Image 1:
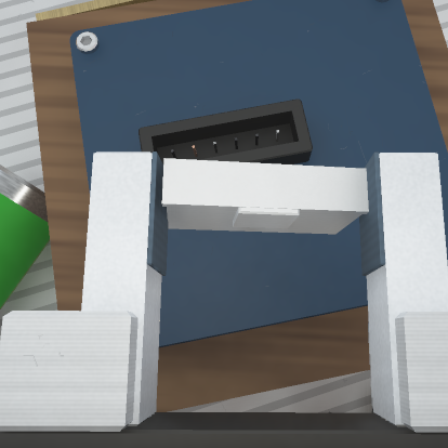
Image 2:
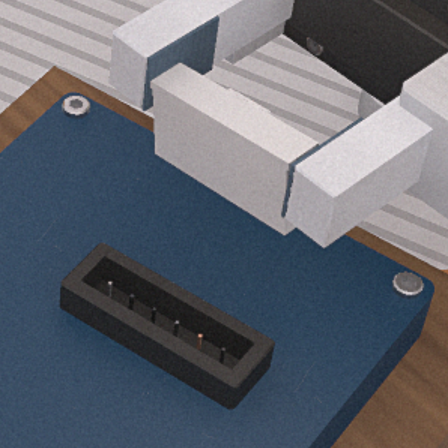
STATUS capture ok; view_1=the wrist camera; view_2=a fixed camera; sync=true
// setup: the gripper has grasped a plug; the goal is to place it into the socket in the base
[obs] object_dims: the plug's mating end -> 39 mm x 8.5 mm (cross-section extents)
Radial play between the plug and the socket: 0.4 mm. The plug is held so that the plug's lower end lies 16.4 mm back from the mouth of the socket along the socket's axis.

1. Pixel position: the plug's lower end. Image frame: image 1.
(253, 214)

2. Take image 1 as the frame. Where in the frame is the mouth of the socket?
(225, 138)

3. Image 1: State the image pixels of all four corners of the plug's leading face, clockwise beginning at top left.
(169, 193), (333, 200), (335, 234), (168, 229)

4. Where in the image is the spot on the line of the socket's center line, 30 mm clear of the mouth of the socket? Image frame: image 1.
(218, 84)

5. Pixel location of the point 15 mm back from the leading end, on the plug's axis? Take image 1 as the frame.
(264, 194)

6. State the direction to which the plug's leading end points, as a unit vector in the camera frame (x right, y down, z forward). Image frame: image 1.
[-0.14, 0.24, 0.96]

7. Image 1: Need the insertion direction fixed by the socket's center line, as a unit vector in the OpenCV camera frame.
[0.00, 0.23, 0.97]

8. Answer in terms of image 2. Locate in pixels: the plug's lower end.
(231, 184)

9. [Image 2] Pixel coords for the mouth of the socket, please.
(166, 311)

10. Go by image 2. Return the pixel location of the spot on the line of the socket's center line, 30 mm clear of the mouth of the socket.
(179, 219)

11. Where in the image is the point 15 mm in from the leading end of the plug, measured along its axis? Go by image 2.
(231, 132)

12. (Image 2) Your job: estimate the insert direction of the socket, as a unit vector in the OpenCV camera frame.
[0.01, 0.66, 0.75]

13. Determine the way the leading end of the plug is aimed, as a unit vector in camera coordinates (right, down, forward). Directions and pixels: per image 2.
[0.11, 0.73, 0.68]

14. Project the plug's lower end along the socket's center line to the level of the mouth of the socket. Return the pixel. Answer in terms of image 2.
(223, 234)

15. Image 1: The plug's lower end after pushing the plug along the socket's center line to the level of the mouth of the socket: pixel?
(253, 229)

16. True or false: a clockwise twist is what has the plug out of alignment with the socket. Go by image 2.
True

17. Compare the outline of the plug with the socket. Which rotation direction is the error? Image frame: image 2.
Clockwise

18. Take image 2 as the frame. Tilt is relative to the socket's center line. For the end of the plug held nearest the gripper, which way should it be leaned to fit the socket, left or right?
right

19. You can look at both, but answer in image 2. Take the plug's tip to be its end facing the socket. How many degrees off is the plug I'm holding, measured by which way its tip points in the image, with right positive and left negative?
6.9°

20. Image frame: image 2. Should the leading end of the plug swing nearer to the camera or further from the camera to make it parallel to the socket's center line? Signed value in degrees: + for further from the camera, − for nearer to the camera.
+4.2

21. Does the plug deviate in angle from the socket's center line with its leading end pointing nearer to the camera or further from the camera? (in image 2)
Nearer

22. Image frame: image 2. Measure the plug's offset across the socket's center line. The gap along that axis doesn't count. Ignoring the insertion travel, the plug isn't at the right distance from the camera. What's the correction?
Bring it closer to the camera.

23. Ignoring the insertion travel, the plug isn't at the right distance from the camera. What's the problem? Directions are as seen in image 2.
It's too far from the camera.

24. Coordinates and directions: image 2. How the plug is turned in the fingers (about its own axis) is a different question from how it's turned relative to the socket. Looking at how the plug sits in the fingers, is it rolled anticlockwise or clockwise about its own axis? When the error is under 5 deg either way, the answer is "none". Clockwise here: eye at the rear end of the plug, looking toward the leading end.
none

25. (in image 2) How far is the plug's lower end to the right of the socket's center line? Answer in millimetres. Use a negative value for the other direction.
+9.8

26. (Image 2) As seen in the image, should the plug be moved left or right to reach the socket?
Left

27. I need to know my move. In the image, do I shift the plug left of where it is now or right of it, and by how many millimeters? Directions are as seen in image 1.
Left of it, 5.7 mm
